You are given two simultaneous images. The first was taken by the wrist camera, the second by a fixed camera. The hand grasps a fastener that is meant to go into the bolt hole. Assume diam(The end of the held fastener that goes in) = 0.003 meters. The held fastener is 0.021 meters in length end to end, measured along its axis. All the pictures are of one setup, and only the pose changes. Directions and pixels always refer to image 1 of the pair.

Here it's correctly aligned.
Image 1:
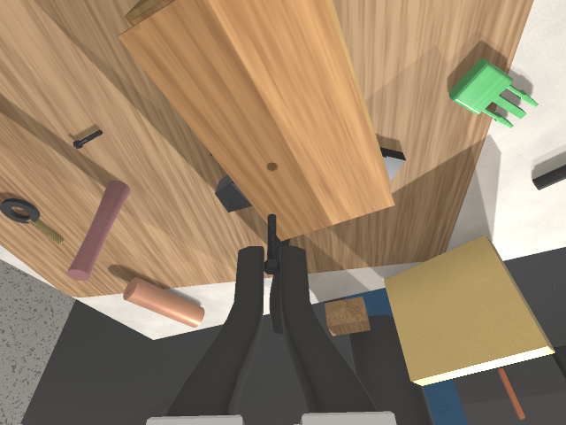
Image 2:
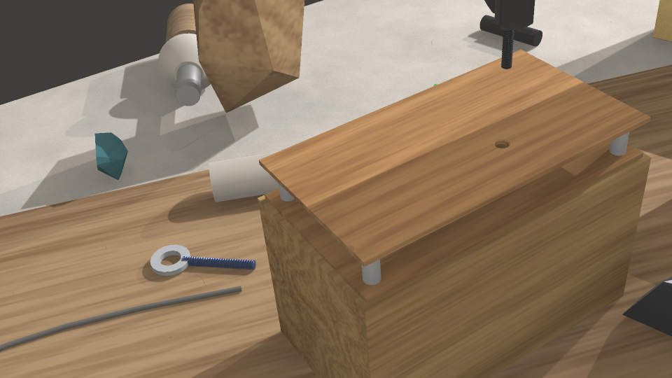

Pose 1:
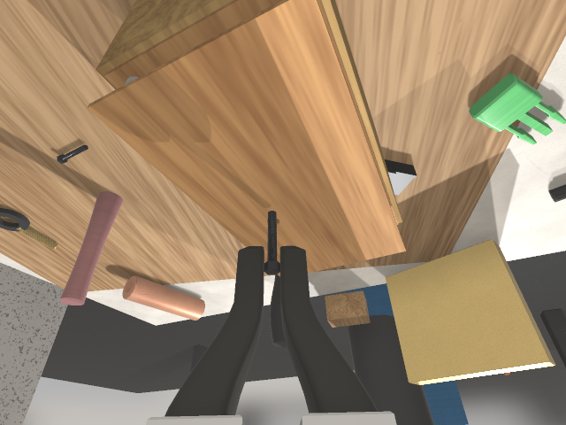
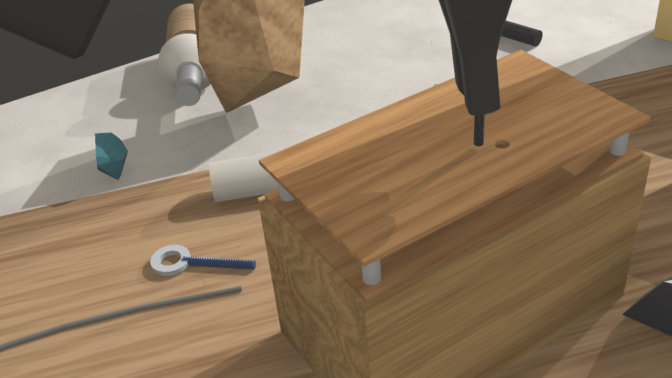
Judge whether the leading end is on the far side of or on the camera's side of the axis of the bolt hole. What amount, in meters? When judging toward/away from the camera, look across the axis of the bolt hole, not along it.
Camera's side, 0.0071 m
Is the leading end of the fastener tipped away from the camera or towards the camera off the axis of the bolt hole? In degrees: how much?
0 degrees
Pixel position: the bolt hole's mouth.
(273, 222)

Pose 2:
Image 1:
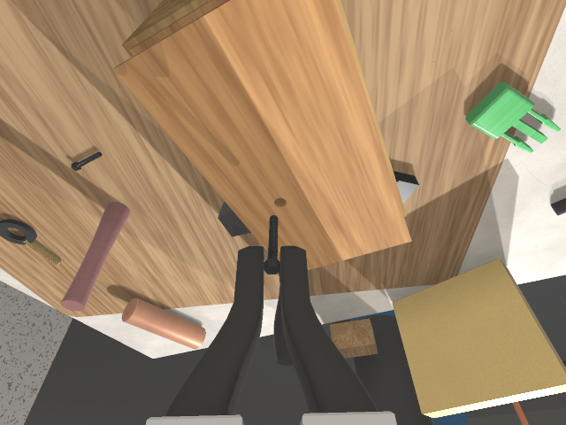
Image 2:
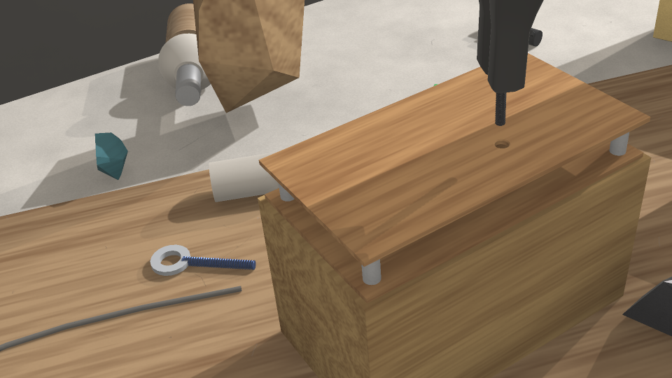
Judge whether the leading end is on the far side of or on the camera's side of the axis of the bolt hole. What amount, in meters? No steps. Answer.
Camera's side, 0.0015 m
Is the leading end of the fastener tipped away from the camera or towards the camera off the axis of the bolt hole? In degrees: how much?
Away, 2 degrees
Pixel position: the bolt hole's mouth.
(280, 202)

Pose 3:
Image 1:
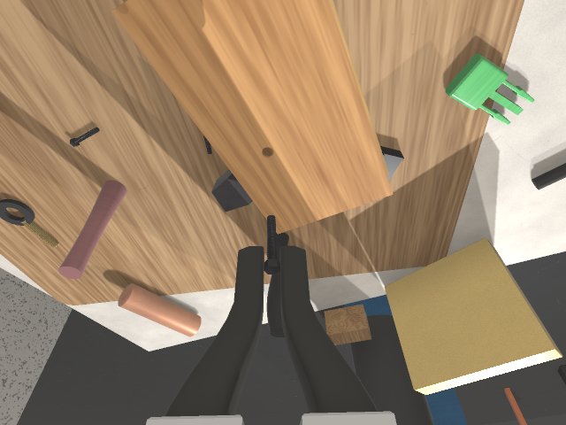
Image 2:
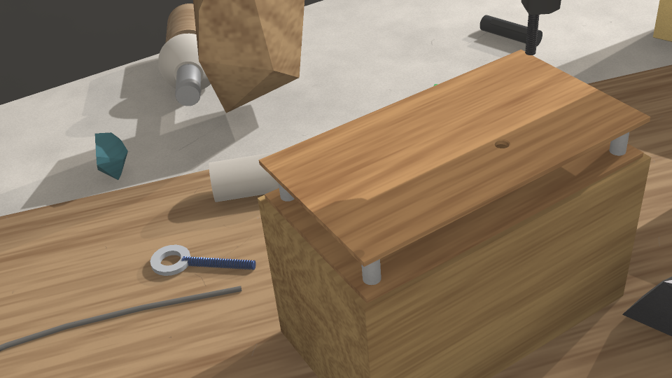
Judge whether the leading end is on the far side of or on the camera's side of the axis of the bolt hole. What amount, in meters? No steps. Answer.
Far side, 0.0070 m
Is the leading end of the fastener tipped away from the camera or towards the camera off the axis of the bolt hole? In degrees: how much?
Towards, 1 degree
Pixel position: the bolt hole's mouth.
(267, 152)

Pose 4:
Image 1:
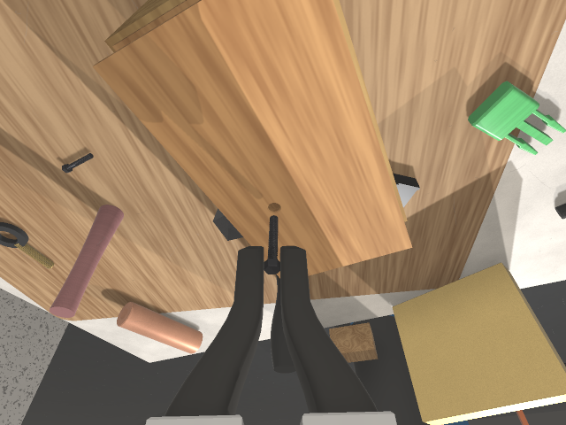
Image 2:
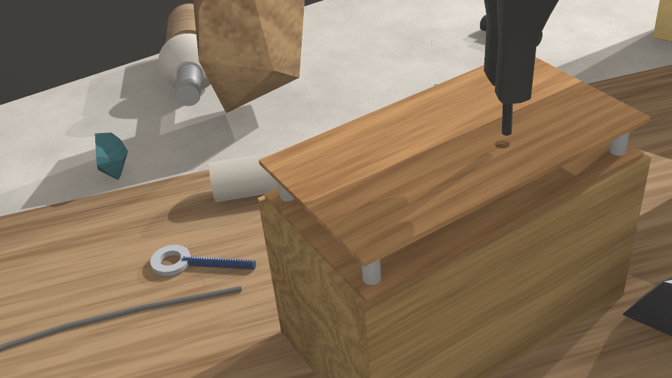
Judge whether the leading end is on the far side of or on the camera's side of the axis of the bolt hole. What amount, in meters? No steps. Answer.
Far side, 0.0013 m
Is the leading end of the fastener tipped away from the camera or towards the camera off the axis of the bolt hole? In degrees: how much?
Away, 2 degrees
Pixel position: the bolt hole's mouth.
(274, 207)
